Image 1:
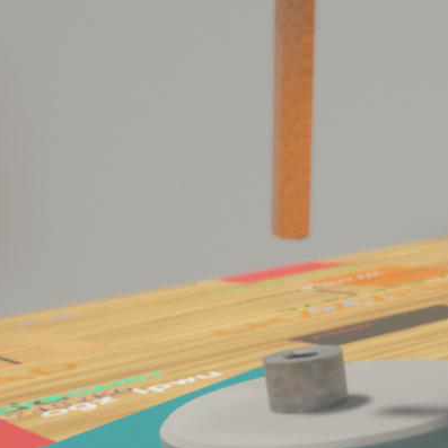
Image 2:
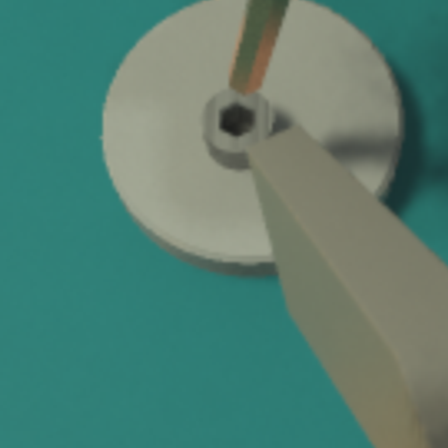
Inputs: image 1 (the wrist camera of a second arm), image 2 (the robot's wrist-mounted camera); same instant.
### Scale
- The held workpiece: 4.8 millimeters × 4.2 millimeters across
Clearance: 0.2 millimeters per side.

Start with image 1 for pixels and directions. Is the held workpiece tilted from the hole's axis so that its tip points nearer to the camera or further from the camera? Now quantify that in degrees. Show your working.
If it were straight, the held workpiece would be seen about 86° from end-on
It's seen about 79° from end-on
Its back end leans 86 - 79 = 7° nearer to the camera, so its tip points further from the camera
Final answer: Further, 7°
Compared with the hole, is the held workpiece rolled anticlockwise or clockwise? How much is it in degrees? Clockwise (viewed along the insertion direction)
0°
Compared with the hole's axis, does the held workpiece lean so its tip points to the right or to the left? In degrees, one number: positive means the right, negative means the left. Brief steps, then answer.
Tip at [290, 237]
20 mm back along its center line: [293, 74]
If it were straight, that would be at [268, 75]
The difference has a component of 24.6 px to the right
At about 8.24 px/mm, that's 24.6 / 8.24 = 3.0 mm
Its back end leans asin(3.0 / 20) = 9° that way, so its tip points to the left
Final answer: -9
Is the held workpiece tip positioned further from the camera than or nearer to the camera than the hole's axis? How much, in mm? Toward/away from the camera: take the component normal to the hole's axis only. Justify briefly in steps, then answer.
Image 1: tip at [290, 237], hole at [302, 353]
Image 2: tip at [244, 80], hole at [237, 119]
Let g be the gap along the axis, d the offset away from image 1's camera, and s the offset to the right in image 1
s ≈ 0.4 mm
In image 1 it looks 14.9 mm out along the axis: 0.98 g + 0.18 d = 14.9
In image 2 it looks 4.8 mm out along the axis: 0.44 g + 0.79 d + 0.43 s = 4.8
Solving: g = 15.7 mm, d = -2.9 mm
Final answer: Nearer, 2.9 mm
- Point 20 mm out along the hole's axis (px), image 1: [282, 202]
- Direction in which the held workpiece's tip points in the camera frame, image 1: [-0.06, 0.96, 0.27]
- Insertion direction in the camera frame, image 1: [0.11, 0.98, 0.18]
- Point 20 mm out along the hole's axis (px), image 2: [226, 51]
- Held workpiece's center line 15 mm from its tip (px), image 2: [261, 22]
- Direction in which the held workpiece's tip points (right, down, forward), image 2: [-0.18, 0.25, 0.95]
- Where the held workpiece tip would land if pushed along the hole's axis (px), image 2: [250, 131]
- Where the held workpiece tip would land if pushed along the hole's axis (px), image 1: [306, 357]
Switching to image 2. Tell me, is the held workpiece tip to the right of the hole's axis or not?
Yes
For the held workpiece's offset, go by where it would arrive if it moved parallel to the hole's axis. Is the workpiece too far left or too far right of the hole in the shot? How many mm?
Right, 1.7 mm
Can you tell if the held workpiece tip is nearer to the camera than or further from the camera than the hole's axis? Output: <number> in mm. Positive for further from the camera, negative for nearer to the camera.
-2.3
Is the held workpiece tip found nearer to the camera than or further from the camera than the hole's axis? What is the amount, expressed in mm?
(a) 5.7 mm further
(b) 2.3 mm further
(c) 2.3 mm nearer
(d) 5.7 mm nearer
c
